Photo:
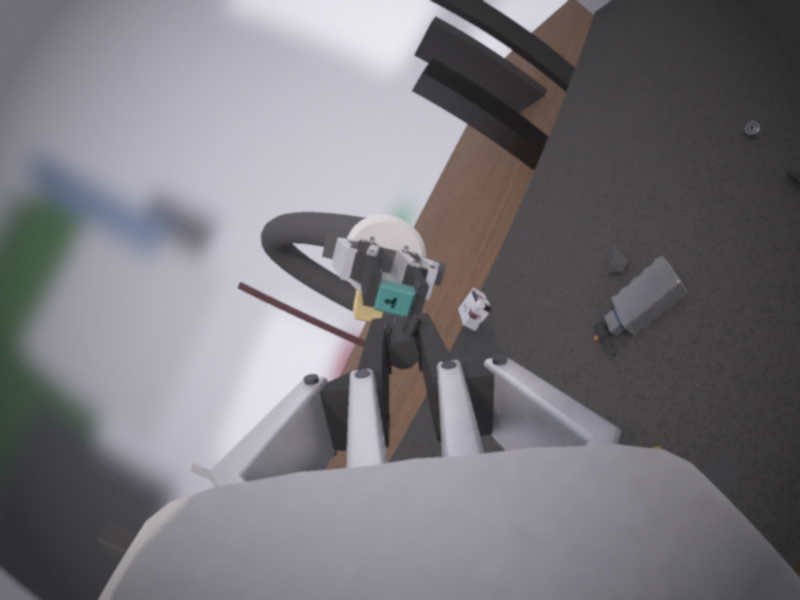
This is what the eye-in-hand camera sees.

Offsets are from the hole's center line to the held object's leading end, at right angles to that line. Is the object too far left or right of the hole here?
right
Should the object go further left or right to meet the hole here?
left
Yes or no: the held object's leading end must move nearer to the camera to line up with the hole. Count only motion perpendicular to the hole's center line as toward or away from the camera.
Yes
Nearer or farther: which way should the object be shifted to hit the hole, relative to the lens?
Nearer
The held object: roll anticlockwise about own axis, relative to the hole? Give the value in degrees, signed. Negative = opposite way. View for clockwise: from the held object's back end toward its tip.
-6
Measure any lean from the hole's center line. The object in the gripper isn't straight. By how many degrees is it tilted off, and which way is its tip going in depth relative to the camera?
2°, tip away from the camera
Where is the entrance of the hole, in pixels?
(390, 302)
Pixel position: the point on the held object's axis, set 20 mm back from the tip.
(401, 332)
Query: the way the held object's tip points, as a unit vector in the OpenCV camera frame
[-0.05, -0.25, 0.97]
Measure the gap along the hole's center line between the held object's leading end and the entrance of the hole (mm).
25.8
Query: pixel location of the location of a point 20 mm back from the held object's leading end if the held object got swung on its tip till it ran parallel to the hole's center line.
(402, 333)
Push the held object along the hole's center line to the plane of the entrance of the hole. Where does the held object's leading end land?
(398, 304)
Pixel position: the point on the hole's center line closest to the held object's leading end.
(391, 316)
